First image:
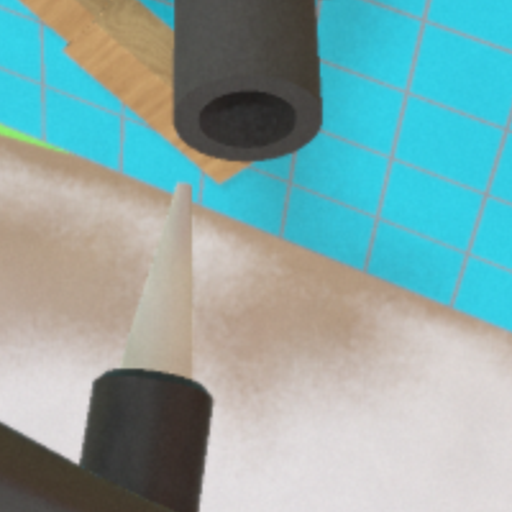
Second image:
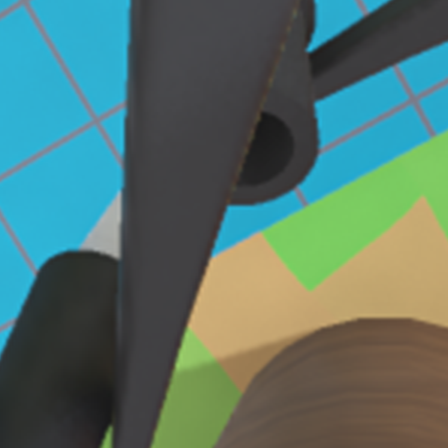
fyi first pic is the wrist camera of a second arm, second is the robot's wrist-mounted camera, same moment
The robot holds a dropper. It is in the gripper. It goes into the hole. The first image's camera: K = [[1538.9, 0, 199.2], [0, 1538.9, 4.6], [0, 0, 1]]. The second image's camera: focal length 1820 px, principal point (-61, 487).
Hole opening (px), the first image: (247, 120)
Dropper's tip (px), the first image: (184, 185)
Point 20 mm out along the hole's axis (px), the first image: (252, 299)
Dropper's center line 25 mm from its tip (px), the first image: (147, 433)
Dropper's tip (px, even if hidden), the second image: (151, 160)
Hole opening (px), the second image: (246, 149)
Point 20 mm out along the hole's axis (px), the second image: (258, 276)
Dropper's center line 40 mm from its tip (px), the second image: (34, 437)
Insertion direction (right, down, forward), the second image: [0.06, -0.74, 0.67]
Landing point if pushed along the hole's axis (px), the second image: (150, 144)
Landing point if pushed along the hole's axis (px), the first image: (184, 162)
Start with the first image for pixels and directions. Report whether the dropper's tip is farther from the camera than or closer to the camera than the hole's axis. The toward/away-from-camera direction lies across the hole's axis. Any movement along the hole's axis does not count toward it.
Farther
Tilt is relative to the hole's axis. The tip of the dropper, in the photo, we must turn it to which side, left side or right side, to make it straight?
left
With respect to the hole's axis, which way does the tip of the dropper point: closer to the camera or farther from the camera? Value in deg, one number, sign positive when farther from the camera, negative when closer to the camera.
-14
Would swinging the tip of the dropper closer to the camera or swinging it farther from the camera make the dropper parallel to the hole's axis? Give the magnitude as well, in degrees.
Farther, 14°
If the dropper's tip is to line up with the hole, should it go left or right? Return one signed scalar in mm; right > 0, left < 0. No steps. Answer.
6.4
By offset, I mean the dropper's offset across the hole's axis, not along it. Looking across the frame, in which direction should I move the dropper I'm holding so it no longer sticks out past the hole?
To the right.
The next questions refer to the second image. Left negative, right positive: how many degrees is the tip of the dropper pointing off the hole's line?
16°
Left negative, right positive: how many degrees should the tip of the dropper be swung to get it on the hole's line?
-16°
